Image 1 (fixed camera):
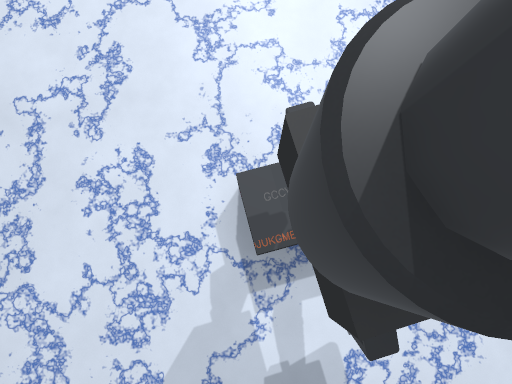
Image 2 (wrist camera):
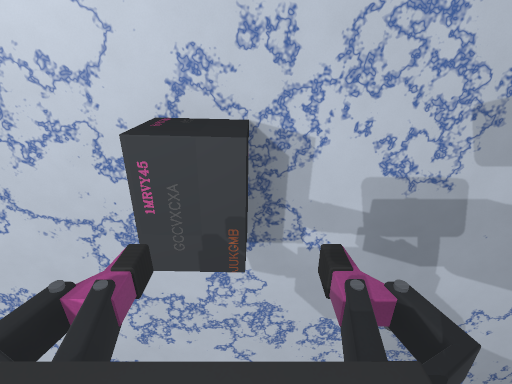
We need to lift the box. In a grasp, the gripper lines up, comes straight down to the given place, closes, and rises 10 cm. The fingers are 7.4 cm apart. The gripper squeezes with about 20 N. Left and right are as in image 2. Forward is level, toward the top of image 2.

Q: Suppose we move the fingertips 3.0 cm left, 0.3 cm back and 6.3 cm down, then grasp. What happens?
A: It's held firmly, and lifts cleanly.

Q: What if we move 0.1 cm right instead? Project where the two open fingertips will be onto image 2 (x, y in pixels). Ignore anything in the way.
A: (153, 258) and (320, 258)

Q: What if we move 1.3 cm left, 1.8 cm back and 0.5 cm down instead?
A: (134, 281) and (285, 281)

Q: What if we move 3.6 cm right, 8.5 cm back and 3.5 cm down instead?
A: (240, 326) and (347, 325)
